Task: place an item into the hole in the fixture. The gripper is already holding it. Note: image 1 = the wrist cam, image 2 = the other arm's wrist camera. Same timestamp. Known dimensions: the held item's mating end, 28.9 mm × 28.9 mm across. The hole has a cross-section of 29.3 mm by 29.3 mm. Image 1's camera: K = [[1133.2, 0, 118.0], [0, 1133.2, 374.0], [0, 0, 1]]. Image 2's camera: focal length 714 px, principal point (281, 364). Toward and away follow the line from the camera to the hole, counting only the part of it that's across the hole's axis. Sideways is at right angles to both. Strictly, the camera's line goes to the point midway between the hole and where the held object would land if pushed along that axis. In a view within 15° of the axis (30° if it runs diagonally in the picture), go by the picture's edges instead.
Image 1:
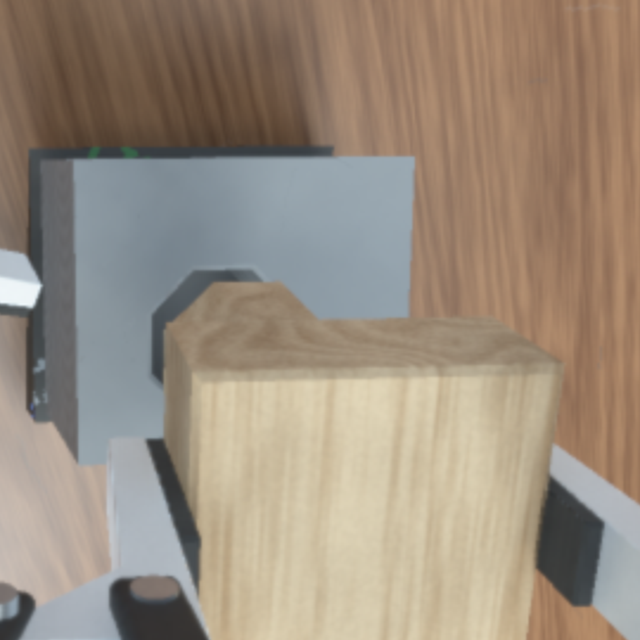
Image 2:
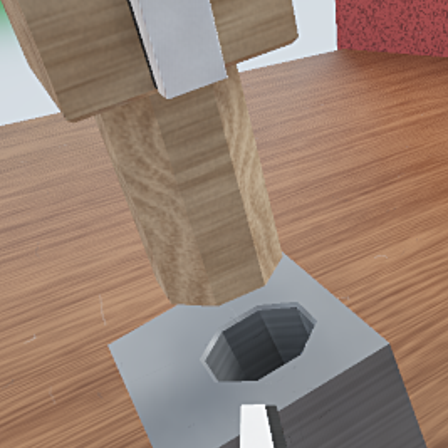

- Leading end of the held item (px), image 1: (243, 360)
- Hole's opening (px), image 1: (223, 342)
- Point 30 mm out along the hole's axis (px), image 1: (270, 368)
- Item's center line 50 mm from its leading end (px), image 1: (318, 469)
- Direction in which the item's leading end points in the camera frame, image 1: [-0.10, -0.32, 0.94]
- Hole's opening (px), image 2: (257, 340)
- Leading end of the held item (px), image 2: (219, 269)
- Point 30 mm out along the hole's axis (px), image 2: (210, 247)
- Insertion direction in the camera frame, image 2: [0.36, 0.73, 0.59]
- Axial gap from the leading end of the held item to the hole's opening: 2.57 cm
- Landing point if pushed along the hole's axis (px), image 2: (259, 348)
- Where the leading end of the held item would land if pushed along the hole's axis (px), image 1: (205, 338)

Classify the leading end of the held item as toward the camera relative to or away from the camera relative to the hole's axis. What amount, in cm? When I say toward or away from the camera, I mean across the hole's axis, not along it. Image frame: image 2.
Toward, 0.37 cm

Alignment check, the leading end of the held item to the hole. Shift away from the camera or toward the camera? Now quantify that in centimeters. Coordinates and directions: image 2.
Away, 0.37 cm

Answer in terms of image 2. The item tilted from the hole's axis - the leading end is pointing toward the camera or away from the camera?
Away

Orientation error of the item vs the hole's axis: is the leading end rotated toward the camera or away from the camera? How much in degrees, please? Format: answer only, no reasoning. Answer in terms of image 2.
Away, 4°

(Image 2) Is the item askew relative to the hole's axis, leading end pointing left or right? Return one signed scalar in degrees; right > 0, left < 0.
-8

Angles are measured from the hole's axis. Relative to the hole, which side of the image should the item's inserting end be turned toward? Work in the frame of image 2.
Right
